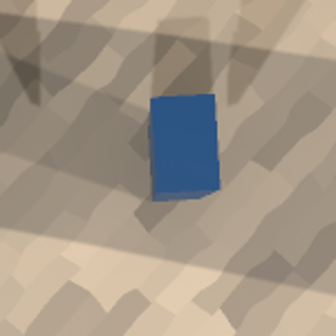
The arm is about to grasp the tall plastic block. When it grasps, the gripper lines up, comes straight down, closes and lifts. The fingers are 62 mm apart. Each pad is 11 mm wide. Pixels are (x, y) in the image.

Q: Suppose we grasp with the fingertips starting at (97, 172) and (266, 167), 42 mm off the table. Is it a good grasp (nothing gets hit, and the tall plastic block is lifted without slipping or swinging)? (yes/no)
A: yes
